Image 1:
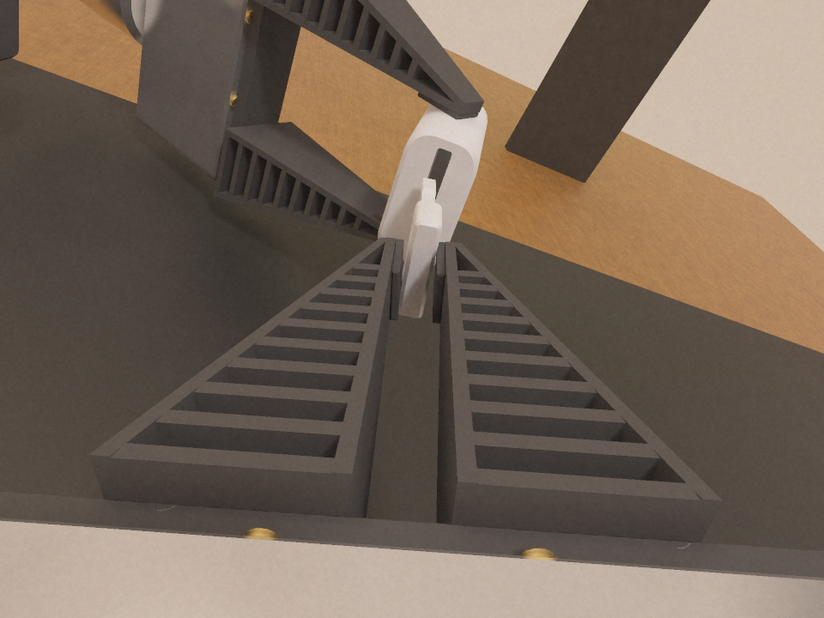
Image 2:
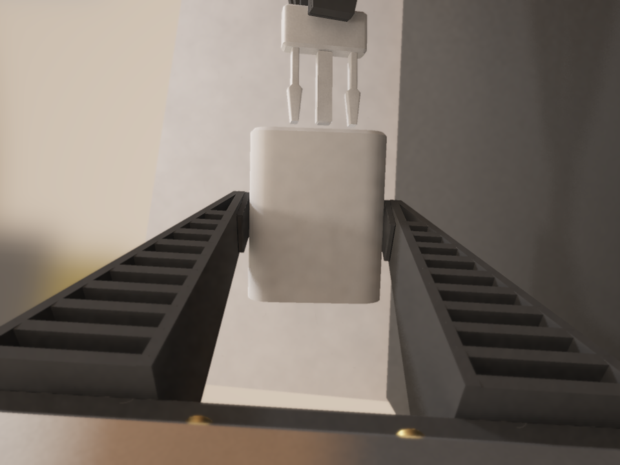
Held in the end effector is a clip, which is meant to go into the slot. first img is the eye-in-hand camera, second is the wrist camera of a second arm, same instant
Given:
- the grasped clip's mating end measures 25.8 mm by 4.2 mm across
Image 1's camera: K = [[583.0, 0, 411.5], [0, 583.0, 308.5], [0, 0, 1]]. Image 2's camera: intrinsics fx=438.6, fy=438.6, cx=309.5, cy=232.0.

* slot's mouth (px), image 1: (431,188)
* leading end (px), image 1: (422,212)
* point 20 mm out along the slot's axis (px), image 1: (422,212)
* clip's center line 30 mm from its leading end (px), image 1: (419,256)
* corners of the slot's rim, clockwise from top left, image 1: (438,147), (452,152), (425,226), (412,221)
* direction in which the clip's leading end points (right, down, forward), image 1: [0.04, -0.54, 0.84]
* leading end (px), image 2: (323,124)
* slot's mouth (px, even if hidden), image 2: (301,132)
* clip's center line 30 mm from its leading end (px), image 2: (324,39)
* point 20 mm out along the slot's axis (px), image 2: (303,73)
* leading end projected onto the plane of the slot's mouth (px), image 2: (323,132)
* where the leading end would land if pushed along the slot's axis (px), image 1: (423,209)
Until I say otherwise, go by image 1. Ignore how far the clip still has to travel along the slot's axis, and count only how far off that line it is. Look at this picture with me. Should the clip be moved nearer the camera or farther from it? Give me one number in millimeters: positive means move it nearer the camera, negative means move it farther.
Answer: +8 mm
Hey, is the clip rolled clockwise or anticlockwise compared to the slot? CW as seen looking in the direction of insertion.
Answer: anticlockwise
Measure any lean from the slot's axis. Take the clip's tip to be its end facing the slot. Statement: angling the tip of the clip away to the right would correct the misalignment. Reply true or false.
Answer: true
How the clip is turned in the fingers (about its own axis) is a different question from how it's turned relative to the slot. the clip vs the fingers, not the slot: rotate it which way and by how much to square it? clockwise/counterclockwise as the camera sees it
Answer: counterclockwise, 7°
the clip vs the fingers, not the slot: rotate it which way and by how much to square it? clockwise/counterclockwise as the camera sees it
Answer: counterclockwise, 7°
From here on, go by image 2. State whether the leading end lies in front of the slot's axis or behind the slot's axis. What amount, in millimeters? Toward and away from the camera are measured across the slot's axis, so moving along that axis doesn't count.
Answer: 0 mm
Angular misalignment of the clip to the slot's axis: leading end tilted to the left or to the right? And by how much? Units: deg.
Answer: right, 1°
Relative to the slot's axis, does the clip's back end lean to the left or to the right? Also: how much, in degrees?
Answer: left, 1°
